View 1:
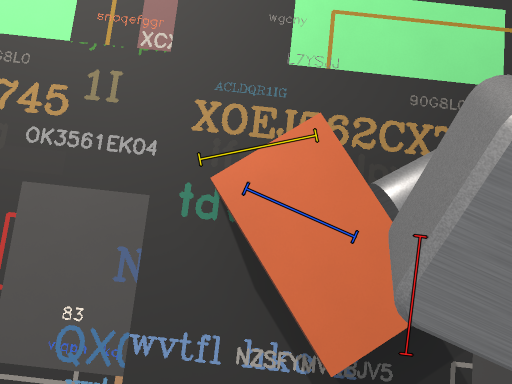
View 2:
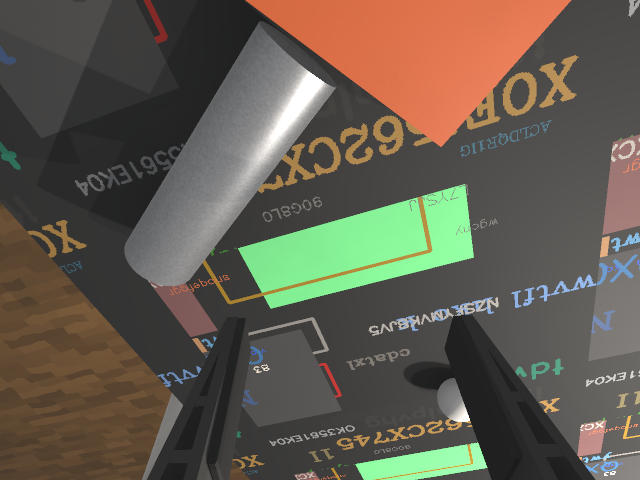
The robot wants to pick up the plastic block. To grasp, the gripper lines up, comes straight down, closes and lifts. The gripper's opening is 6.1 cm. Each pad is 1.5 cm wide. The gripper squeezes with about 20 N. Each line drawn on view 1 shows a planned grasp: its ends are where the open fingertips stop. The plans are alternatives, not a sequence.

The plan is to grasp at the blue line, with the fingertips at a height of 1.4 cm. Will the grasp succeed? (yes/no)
no

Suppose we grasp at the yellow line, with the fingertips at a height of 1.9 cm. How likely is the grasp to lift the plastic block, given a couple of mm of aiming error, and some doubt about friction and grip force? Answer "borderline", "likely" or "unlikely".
unlikely
